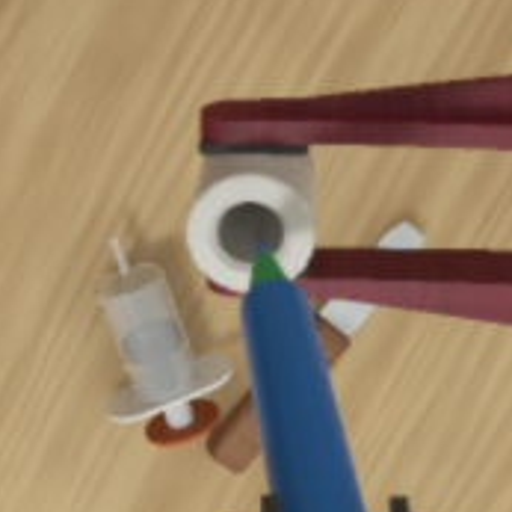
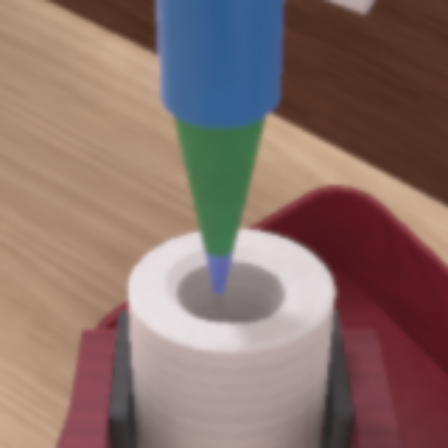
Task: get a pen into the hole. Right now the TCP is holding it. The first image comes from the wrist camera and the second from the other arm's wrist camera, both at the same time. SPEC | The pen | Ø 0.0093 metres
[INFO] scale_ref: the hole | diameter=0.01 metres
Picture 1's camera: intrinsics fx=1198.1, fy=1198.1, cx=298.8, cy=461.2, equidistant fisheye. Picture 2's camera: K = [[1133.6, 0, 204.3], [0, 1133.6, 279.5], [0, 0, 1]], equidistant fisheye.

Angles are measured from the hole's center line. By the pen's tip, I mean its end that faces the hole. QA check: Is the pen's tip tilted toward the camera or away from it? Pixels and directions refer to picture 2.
The tip is tilted 7° away from the camera.
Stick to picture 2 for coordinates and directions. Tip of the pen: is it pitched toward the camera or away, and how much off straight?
Away, 7°
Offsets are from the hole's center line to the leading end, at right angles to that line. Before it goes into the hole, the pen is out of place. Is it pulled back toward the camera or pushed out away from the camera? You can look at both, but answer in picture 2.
Pulled back
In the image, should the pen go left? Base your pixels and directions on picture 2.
No
